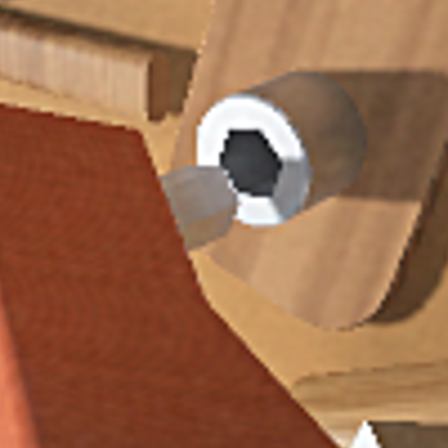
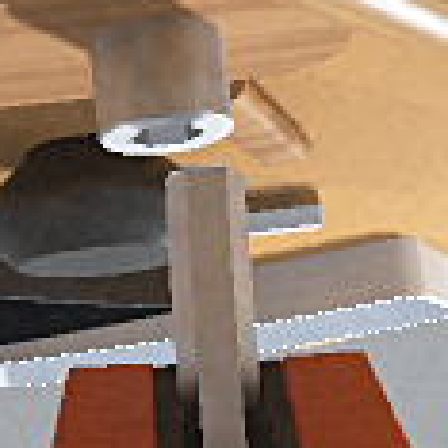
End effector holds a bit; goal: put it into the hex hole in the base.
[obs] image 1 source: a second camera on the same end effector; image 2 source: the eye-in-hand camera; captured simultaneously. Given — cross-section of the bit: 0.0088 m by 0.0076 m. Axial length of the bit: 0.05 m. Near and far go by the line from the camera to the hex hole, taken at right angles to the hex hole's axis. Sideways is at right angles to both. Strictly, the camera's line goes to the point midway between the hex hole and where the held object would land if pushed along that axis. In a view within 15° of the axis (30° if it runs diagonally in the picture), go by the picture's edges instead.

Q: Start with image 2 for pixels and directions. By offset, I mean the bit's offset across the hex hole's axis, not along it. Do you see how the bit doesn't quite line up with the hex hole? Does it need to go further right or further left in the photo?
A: It needs to go further left.
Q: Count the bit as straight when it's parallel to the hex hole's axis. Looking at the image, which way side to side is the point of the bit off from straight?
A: Right
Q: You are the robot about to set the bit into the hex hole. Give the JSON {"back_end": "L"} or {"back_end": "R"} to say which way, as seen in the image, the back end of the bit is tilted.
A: {"back_end": "L"}
